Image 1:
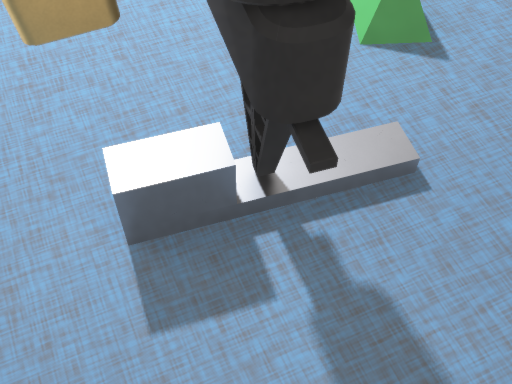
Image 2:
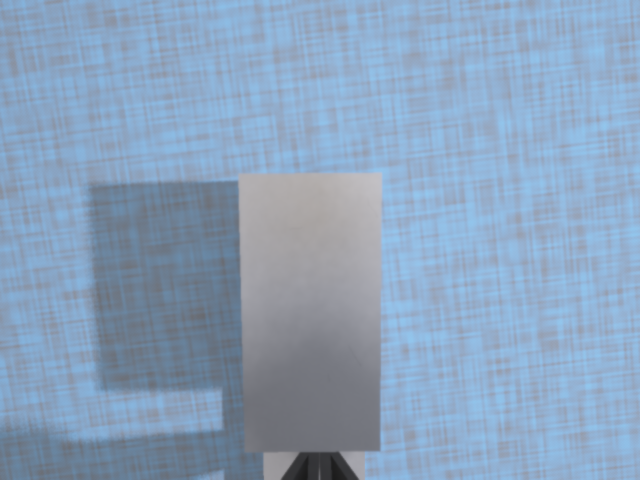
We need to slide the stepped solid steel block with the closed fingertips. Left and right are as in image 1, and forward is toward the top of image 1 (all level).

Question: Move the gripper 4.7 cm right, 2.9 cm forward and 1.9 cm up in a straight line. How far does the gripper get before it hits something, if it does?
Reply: All the way
